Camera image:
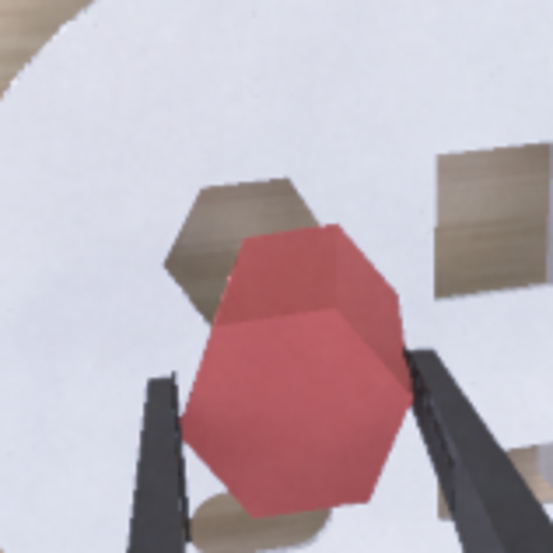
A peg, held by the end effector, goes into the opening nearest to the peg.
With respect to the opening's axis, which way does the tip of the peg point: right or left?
Right

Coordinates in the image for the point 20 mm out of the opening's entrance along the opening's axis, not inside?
(272,292)

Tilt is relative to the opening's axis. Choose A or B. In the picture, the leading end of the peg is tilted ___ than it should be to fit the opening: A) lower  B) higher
A

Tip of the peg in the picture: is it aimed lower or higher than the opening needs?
lower

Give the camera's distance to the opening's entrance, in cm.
25.8 cm

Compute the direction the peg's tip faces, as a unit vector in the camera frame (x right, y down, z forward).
[0.08, -0.25, 0.97]

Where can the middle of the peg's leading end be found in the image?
(304,308)

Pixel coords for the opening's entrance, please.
(248,254)

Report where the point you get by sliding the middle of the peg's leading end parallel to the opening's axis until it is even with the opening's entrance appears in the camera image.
(268,254)

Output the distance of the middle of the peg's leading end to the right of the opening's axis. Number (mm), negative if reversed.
4

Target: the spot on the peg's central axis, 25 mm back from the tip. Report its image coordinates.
(299,352)

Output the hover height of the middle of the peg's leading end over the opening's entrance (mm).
28

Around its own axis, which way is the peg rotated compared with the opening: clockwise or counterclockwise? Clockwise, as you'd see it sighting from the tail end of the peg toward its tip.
Counterclockwise

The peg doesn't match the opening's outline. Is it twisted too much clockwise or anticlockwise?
anticlockwise

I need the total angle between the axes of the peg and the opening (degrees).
18.5
